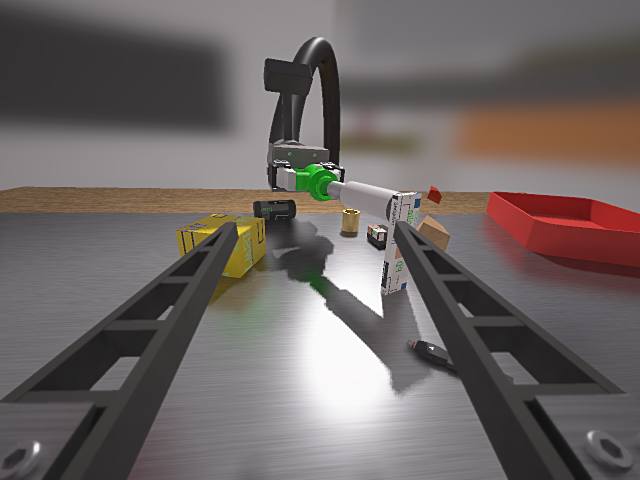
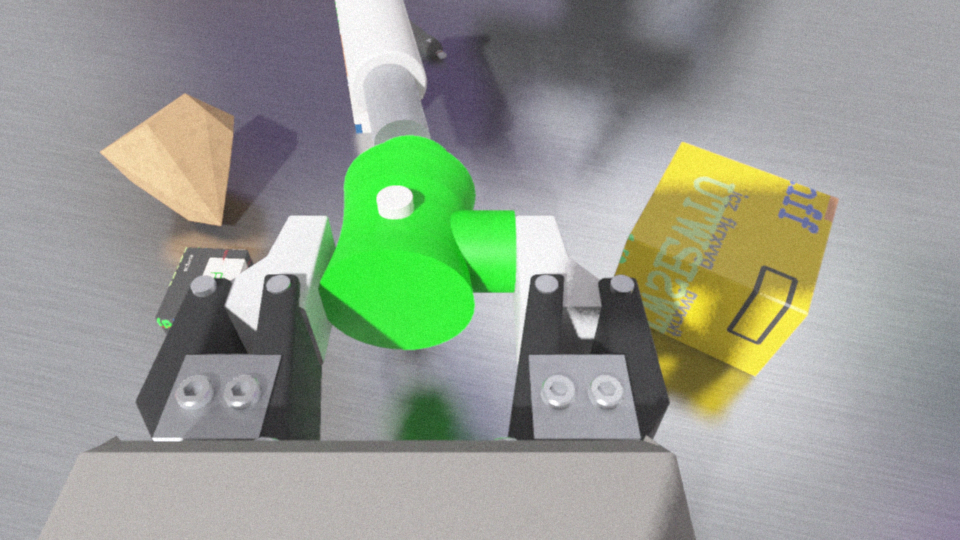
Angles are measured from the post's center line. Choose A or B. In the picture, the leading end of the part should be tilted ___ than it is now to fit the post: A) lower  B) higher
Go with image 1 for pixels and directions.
B
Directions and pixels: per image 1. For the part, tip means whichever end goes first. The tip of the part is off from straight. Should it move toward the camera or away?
away
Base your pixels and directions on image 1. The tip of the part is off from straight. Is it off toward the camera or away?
toward
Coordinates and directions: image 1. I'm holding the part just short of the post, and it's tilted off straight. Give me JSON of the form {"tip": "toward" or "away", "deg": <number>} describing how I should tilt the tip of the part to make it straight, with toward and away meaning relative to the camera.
{"tip": "away", "deg": 11}
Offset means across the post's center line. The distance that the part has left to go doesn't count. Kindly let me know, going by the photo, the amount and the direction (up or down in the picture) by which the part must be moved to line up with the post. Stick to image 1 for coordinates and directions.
Up, 1.3 mm
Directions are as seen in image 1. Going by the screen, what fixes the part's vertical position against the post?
Bring it higher
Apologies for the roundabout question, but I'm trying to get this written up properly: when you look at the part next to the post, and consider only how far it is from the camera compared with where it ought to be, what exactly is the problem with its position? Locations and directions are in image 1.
It's too close to the camera
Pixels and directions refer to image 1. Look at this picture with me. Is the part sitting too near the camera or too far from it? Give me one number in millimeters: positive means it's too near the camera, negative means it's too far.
+0.9 mm
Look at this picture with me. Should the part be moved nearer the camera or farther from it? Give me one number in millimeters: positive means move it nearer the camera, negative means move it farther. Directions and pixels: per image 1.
-0.9 mm
